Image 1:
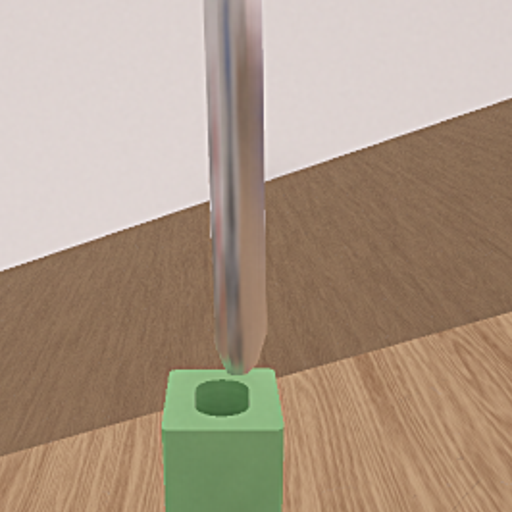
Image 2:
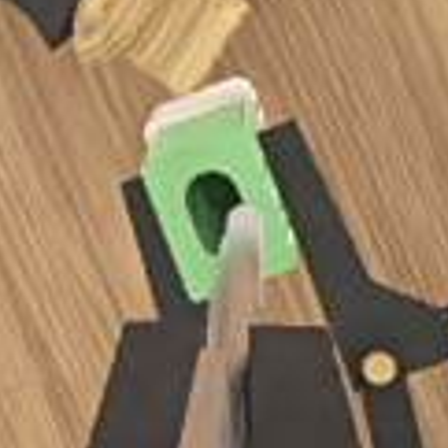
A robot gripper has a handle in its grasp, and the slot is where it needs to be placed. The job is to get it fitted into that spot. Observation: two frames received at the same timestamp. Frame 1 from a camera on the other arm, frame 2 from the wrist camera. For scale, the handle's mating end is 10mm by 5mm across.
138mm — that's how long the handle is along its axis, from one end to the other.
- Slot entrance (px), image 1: x=221, y=397
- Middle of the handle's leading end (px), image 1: x=241, y=367
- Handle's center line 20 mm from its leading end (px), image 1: x=238, y=217
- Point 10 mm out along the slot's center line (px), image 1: x=221, y=329
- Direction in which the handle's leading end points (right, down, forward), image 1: [0.07, 0.94, 0.34]
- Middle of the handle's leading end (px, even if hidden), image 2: x=245, y=237
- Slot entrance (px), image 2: x=218, y=214
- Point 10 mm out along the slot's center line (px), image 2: x=218, y=228
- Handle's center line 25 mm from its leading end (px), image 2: x=241, y=273
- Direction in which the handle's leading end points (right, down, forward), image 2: [0.15, -0.03, 0.99]
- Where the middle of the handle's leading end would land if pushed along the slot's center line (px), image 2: x=245, y=229
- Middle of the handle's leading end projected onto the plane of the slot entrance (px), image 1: x=242, y=406
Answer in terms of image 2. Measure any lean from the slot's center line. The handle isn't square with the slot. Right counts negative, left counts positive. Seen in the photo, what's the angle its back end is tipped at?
2°
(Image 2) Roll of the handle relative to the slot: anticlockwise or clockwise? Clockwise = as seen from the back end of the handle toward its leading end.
Clockwise
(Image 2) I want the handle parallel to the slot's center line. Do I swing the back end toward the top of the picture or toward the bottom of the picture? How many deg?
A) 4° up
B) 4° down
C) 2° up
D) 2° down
D
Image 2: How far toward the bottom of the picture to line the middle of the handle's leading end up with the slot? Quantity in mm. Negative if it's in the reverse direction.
-2.0
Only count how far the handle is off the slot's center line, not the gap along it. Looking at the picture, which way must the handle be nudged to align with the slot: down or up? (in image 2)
Up
